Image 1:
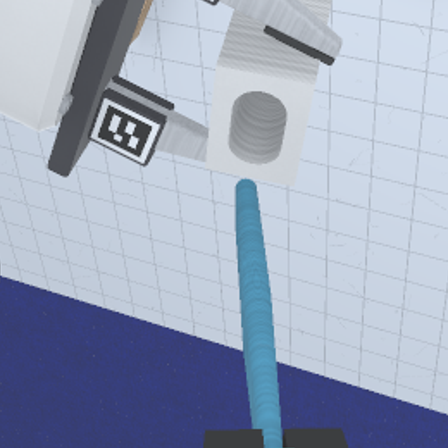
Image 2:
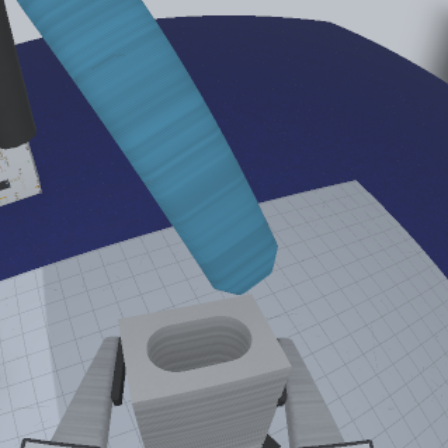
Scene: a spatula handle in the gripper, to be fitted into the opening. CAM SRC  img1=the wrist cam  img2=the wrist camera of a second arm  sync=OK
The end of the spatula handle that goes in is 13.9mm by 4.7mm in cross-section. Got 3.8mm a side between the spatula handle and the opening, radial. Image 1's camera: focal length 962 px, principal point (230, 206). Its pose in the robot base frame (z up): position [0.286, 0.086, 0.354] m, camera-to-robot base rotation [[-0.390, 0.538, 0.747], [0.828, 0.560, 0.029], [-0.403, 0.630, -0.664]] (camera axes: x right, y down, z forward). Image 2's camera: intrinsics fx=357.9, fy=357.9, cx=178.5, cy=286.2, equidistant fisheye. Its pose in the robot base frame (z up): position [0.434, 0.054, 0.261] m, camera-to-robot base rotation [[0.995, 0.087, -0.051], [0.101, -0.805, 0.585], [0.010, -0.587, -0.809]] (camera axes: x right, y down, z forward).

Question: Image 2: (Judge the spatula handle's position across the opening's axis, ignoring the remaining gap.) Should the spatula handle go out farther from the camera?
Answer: No
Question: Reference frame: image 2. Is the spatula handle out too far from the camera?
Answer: Yes
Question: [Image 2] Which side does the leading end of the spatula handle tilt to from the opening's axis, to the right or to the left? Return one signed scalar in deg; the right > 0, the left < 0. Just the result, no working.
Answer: 28
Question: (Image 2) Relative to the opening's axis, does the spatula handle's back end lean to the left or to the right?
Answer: left
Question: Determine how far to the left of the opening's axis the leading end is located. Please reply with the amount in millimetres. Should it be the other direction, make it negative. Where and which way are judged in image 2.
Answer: -9
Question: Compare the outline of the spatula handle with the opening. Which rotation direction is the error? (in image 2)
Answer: Counterclockwise
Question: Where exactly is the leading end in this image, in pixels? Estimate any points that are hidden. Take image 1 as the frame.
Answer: (245, 202)
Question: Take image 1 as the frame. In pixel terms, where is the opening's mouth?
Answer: (257, 129)
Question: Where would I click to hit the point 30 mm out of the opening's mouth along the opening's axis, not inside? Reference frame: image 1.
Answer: (232, 224)
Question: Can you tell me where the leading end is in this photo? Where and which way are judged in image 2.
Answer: (253, 280)
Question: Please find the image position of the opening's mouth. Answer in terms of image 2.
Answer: (199, 342)
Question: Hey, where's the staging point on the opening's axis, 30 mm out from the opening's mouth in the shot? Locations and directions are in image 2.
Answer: (200, 207)
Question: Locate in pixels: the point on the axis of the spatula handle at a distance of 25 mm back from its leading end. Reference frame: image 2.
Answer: (187, 164)
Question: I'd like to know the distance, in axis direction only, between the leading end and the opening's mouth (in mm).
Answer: 13
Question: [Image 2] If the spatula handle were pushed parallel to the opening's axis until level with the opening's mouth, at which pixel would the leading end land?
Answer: (246, 329)
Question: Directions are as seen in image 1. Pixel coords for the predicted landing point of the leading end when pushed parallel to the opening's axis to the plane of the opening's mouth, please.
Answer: (255, 163)
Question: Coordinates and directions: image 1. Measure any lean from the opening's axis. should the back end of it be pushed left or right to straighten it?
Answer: left
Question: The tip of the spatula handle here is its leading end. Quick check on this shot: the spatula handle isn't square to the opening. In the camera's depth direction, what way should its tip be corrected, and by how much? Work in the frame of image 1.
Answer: Toward the camera, 27°
